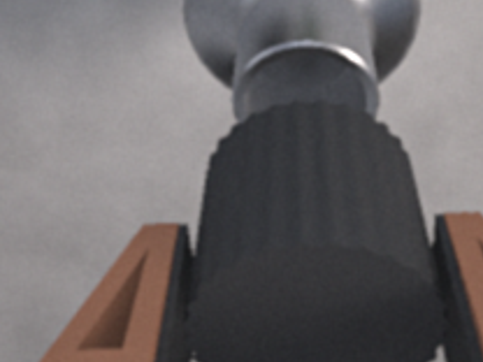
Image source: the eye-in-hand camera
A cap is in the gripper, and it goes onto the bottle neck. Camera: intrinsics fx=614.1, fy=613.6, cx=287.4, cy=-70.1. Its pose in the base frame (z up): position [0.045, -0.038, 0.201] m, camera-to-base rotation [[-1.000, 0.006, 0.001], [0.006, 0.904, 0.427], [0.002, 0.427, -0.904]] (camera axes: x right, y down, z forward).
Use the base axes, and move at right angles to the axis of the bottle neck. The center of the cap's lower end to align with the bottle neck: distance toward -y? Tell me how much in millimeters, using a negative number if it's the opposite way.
-0.3

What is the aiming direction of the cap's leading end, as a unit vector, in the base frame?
[0.00, 0.00, -1.00]

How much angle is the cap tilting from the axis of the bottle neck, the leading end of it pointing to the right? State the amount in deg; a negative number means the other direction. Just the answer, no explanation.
-0.1

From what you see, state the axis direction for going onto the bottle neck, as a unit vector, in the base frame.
[0.00, 0.00, -1.00]

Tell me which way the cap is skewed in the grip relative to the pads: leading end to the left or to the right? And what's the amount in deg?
0.0 degrees

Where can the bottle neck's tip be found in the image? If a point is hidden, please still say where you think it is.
x=305, y=104

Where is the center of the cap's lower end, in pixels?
x=309, y=180

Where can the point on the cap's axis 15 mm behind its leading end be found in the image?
x=312, y=264

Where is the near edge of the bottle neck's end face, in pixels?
x=303, y=45

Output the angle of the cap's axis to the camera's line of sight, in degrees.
47.5

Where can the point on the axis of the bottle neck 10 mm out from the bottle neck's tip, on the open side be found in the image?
x=307, y=143

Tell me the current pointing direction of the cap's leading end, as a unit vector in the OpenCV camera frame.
[0.00, -0.43, 0.90]

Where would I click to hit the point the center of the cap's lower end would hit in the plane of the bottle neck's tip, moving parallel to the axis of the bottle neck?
x=305, y=103

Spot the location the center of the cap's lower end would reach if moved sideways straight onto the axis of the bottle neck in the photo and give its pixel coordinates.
x=308, y=182
